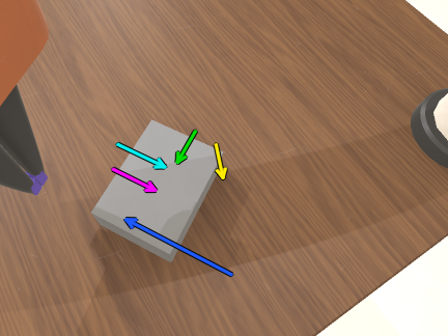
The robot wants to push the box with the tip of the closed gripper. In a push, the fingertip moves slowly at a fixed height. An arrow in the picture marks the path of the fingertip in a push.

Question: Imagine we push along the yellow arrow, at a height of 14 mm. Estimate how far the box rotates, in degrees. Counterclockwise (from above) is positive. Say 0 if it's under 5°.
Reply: -24
